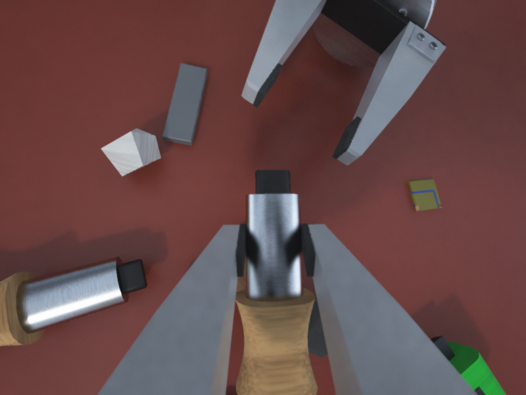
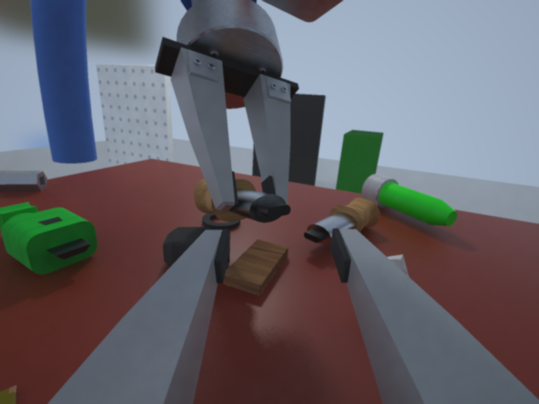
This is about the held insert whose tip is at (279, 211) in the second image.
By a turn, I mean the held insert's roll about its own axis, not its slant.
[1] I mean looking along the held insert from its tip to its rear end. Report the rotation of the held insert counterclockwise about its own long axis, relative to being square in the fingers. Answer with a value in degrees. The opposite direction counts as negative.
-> +10
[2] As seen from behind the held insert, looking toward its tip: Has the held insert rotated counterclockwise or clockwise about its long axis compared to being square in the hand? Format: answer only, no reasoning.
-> Clockwise
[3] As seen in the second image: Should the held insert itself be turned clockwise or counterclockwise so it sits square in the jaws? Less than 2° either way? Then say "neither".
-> Clockwise
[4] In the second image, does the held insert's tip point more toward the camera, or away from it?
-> Toward
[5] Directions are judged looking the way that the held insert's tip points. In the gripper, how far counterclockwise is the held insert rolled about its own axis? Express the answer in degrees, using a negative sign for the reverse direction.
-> -10
